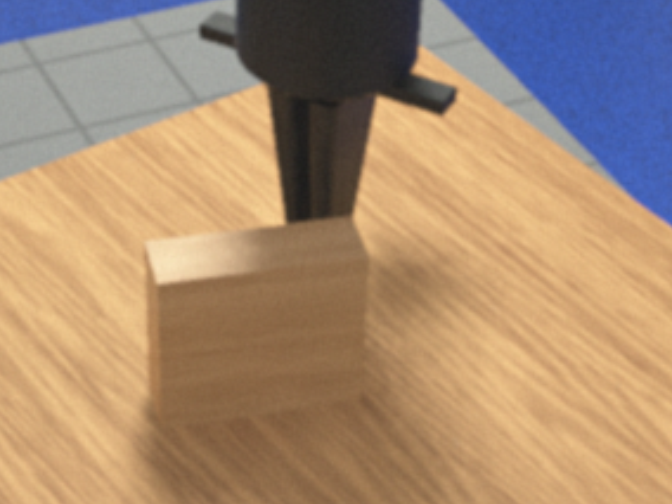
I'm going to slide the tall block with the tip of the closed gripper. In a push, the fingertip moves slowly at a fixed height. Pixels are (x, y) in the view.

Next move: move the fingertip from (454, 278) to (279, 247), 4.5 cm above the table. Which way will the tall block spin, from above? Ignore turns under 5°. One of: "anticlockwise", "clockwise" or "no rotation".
anticlockwise
